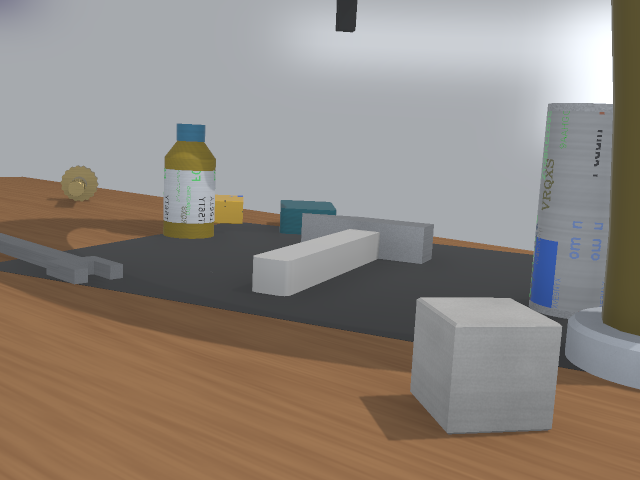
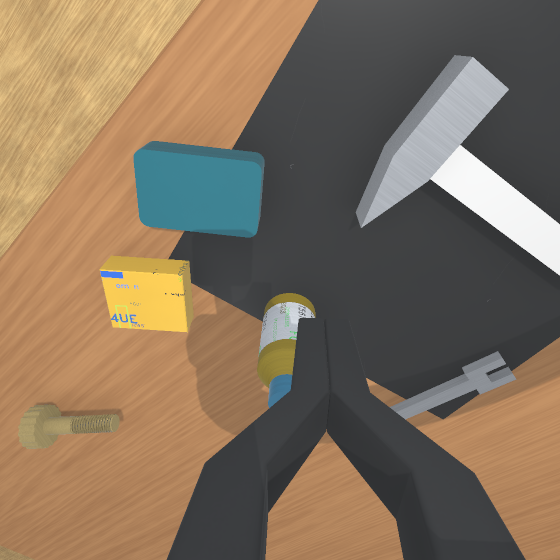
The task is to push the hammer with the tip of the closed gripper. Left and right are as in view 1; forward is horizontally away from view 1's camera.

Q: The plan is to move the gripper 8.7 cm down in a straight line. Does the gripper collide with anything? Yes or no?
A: No
